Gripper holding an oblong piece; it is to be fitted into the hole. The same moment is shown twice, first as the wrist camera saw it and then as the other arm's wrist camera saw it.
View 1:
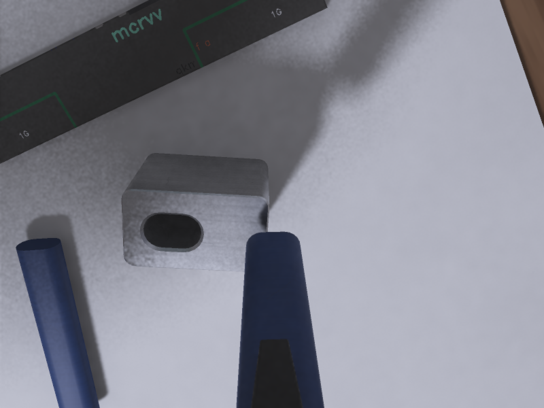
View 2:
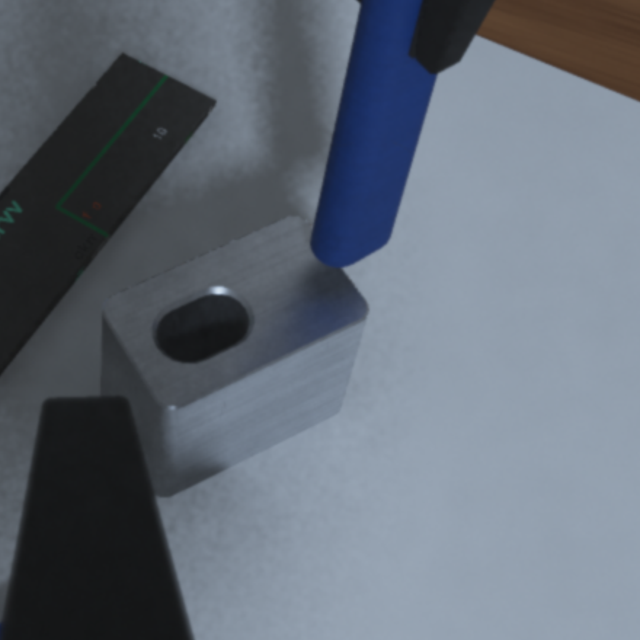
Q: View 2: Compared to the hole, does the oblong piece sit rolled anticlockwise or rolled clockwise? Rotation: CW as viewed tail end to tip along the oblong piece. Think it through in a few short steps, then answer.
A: Across its tip, its midline runs from [334, 218] to [367, 256]
Matched to the hole, that would run from [336, 217] to [365, 257]
So it's rolled about 5° anticlockwise
Final answer: anticlockwise

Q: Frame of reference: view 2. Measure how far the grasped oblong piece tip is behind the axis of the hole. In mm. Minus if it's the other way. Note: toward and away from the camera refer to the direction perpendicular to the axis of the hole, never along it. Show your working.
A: View 2: tip at [350, 237], hole at [203, 324]
View 1: tip at [273, 246], hole at [171, 232]
Let g be the gap along the axis, d the offset away from view 2's camera, and s the offset to the right in view 2
s ≈ 26.8 mm
In view 2 it looks 22.4 mm out along the axis: 0.51 g + 0.86 d - 0.07 s = 22.4
In view 1 it looks -6.6 mm out along the axis: 0.45 g - 0.82 d + 0.35 s = -6.6
Solving: g = 7.7 mm, d = 23.7 mm
Final answer: 23.7
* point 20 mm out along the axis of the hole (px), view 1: [162, 259]
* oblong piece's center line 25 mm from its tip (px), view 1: [274, 284]
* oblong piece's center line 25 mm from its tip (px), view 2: [368, 167]
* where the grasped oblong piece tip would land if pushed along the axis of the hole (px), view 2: [345, 256]
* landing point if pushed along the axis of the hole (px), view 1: [272, 237]
